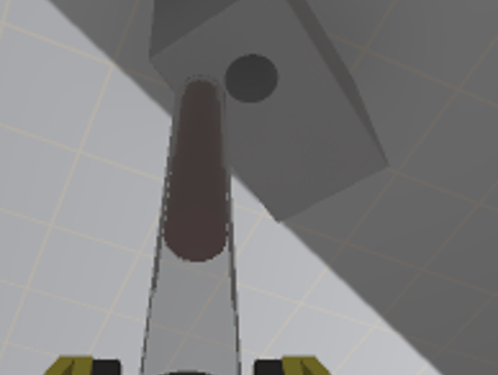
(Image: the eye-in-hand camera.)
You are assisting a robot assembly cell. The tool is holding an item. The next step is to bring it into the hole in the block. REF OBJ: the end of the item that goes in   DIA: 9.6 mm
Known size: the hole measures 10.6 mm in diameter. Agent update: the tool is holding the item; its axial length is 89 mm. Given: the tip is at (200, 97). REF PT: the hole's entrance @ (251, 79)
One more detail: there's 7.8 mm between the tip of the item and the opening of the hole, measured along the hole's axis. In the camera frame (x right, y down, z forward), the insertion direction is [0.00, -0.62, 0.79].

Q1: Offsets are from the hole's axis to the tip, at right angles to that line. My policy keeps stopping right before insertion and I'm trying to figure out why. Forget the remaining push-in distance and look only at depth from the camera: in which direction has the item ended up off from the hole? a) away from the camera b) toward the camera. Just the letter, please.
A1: b
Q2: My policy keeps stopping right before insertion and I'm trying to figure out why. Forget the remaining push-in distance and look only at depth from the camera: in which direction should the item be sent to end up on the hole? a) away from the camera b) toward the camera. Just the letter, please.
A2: a
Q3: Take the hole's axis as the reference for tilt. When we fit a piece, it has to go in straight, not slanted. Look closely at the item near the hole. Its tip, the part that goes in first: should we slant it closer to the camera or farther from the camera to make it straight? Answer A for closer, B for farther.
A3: A
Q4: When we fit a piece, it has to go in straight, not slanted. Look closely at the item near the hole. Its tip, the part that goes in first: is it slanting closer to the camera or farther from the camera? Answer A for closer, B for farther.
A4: B
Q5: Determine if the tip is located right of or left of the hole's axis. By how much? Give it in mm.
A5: Left, 10 mm
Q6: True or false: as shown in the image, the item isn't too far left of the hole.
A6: False
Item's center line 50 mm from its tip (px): (195, 238)
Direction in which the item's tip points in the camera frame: [0.03, -0.50, 0.86]
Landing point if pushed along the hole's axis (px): (200, 78)
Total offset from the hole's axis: 10 mm
